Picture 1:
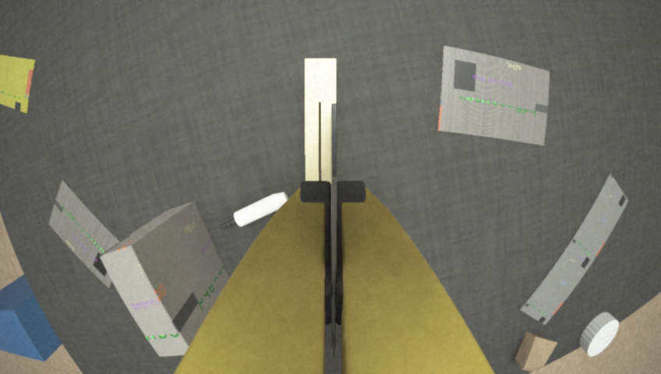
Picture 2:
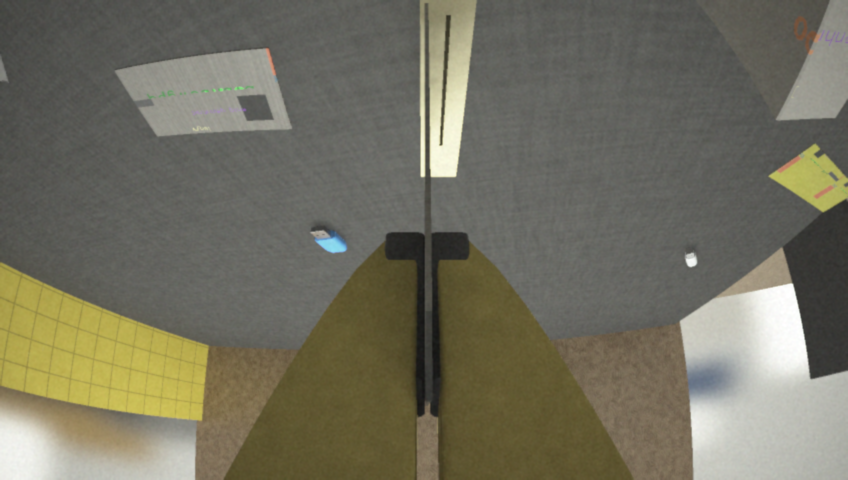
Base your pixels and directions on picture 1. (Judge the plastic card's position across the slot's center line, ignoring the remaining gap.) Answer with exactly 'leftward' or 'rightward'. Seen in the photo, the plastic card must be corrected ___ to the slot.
leftward
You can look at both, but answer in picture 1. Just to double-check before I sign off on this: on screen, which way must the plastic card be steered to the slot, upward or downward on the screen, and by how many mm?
Upward, 4.0 mm
